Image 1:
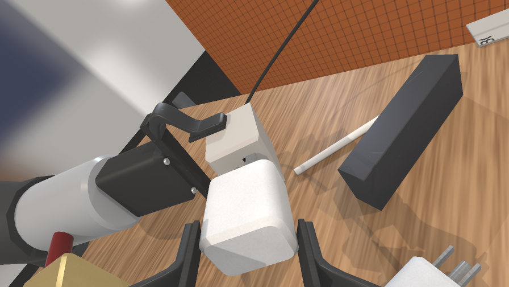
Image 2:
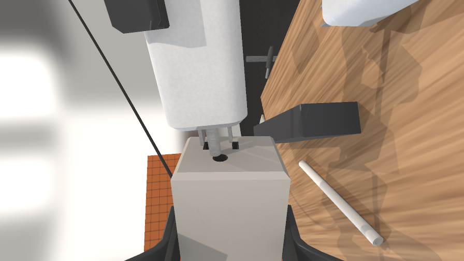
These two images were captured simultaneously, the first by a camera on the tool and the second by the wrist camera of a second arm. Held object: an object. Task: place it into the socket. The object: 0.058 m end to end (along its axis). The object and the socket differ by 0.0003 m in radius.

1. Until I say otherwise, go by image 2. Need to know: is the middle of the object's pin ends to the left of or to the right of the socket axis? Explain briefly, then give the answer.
Leading end at (216, 146), socket at (220, 150)
Gap along the axis ≈ 0.9 mm
Pushed straight in, it lands at (216, 148)
Its miss has a component of 4.2 px to the left
Scale that way ≈ 2.33 px/mm
Offset = 4.2 / 2.33 = 1.8 mm
Final answer: left
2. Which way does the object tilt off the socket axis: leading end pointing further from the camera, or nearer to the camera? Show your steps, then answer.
If it were straight, the object would be seen about 63° from end-on
It's seen about 60° from end-on
Its back end leans 63 - 60 = 3° nearer to the camera, so its leading end points further from the camera
Final answer: further
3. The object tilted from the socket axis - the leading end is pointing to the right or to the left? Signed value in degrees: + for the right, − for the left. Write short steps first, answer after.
Leading end at (216, 146)
50 mm back along its center line: (196, 18)
If it were straight, that would be at (212, 18)
The difference has a component of 15.0 px to the left
At about 2.95 px/mm, that's 15.0 / 2.95 = 5.1 mm
Its back end leans asin(5.1 / 50) = 6° that way, so its leading end points to the right
Final answer: 6
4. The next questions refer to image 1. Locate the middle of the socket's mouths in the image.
(246, 168)
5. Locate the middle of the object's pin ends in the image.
(247, 165)
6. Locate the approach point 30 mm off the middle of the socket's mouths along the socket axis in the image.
(252, 206)
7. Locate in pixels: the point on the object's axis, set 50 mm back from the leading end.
(249, 236)
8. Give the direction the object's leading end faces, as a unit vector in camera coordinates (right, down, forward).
[-0.04, -0.53, 0.85]
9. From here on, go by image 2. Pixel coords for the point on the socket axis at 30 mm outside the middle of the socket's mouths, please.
(218, 79)
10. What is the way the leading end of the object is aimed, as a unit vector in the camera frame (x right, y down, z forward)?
[0.10, 0.89, 0.45]
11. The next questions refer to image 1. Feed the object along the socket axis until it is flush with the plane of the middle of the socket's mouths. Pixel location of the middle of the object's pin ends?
(247, 165)
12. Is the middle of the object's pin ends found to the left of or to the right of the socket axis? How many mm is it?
right, 1.4 mm
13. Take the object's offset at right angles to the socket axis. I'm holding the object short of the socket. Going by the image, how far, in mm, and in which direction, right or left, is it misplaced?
1.4 mm, right
